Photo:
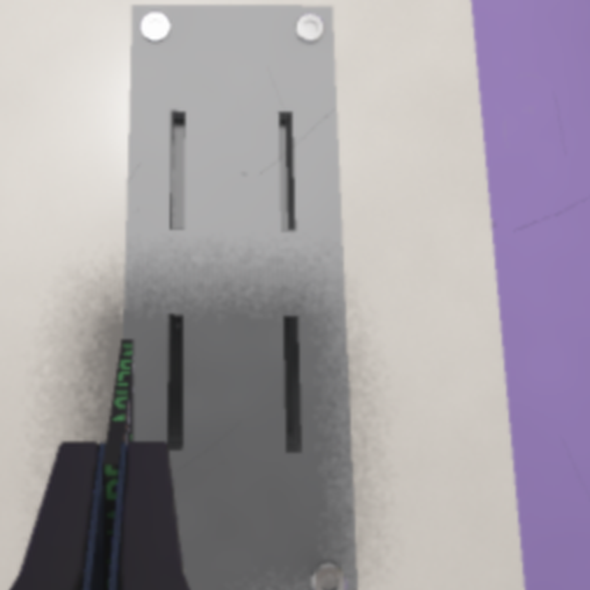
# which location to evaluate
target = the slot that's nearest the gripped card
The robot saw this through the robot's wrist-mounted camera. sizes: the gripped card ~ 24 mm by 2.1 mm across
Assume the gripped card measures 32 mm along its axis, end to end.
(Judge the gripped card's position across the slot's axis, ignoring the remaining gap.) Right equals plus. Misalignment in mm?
-7.9 mm

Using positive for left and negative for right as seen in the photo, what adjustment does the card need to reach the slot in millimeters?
-7.9 mm

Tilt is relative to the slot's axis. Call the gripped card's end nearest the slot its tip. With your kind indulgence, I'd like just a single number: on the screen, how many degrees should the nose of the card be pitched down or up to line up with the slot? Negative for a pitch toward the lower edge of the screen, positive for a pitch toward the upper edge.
-18.8°

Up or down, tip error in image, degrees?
Up 18.8°
